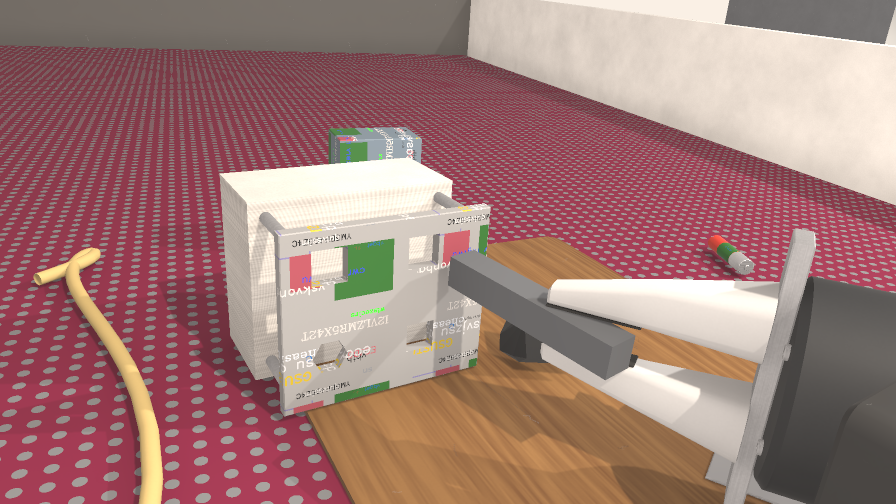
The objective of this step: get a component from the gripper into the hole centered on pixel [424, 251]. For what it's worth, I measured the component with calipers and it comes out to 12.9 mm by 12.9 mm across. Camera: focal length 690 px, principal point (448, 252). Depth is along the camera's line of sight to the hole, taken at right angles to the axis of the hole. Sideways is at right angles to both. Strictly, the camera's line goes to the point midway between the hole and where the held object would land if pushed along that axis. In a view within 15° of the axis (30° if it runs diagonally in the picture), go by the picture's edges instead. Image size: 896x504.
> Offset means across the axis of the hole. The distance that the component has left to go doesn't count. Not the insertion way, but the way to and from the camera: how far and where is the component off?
16.0 mm too far from the camera
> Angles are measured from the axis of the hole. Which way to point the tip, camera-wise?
Away from the camera.
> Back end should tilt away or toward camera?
toward
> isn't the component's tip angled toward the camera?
yes
